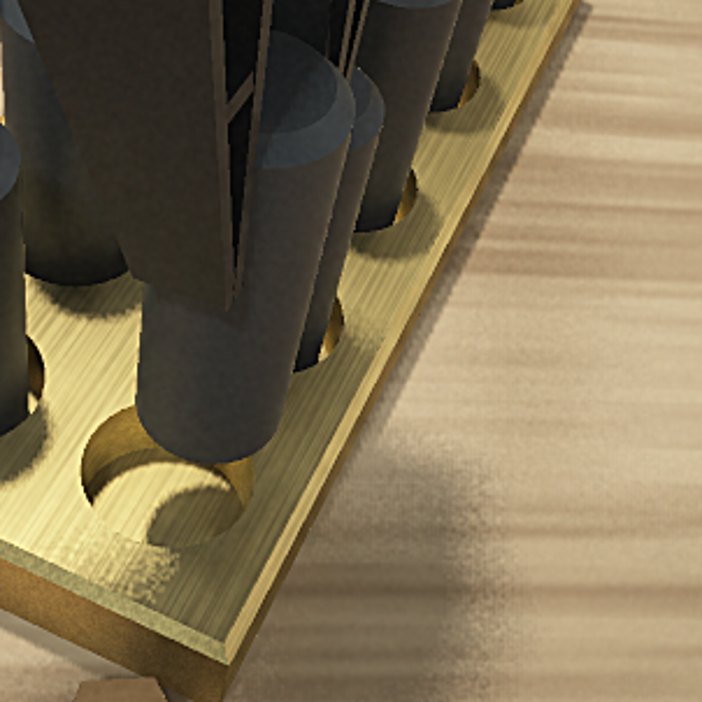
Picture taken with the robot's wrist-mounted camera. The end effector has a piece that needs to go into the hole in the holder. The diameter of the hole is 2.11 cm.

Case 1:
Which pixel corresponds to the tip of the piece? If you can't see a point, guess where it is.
(207, 412)
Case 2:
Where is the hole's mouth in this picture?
(168, 471)
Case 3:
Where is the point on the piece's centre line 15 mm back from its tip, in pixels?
(220, 330)
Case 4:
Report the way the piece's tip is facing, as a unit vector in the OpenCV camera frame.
[-0.14, 0.53, 0.84]
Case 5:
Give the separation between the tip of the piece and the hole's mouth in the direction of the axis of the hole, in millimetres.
10.2 mm
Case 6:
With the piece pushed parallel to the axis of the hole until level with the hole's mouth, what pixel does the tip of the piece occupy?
(199, 460)
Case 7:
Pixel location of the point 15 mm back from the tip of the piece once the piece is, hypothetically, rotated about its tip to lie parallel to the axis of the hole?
(221, 330)
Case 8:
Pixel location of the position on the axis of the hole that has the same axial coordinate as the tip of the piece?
(174, 423)
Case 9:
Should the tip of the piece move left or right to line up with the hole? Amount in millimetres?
Left, 3.5 mm
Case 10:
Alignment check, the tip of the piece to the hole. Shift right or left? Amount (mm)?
Left, 3.5 mm
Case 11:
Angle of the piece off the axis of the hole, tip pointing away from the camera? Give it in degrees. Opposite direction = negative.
0
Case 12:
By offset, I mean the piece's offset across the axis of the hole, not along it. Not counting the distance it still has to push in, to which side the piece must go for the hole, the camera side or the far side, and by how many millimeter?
To the camera side, 2.3 mm.
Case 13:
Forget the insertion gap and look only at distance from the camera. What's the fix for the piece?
Move it toward the camera.
